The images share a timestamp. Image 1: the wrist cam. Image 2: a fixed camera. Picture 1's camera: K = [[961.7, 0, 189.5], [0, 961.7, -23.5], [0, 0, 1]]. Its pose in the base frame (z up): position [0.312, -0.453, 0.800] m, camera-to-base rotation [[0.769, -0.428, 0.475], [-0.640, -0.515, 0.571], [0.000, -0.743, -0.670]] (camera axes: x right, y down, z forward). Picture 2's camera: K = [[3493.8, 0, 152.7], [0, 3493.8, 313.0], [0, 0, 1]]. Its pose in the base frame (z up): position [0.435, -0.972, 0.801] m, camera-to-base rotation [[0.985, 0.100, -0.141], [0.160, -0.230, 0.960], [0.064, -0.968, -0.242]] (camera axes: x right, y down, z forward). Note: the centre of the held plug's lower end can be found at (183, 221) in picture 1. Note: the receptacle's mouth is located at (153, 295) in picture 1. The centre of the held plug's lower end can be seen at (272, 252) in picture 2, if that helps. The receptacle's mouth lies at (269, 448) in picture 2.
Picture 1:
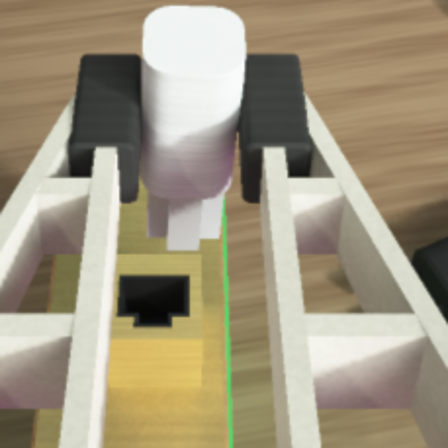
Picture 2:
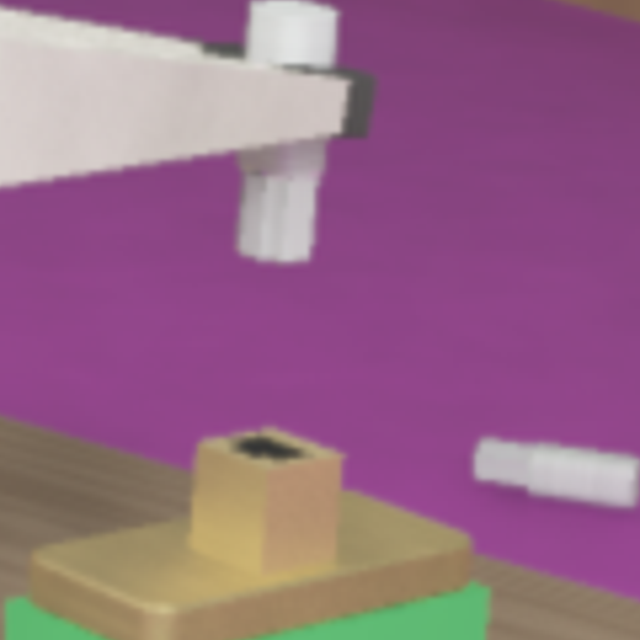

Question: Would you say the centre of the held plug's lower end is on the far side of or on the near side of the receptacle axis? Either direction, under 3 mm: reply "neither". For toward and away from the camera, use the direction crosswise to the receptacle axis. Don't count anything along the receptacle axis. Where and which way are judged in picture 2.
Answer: near side
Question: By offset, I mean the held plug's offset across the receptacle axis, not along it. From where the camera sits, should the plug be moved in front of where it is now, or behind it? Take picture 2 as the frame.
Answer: behind
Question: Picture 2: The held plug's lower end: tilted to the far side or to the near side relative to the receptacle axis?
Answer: far side
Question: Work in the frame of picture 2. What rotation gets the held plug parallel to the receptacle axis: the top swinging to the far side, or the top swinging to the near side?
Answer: far side
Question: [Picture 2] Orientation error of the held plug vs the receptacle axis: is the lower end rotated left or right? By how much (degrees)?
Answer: left, 0.8°
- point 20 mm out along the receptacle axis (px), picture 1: (151, 238)
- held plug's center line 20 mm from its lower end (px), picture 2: (282, 141)
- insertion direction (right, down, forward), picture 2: [-0.06, 0.97, 0.24]
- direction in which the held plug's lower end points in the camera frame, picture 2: [-0.08, 0.96, 0.28]
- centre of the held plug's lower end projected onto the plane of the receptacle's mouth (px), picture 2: (257, 463)
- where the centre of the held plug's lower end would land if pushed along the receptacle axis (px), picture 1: (184, 336)
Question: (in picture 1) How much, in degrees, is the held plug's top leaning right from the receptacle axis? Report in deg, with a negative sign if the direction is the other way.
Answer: 2.2
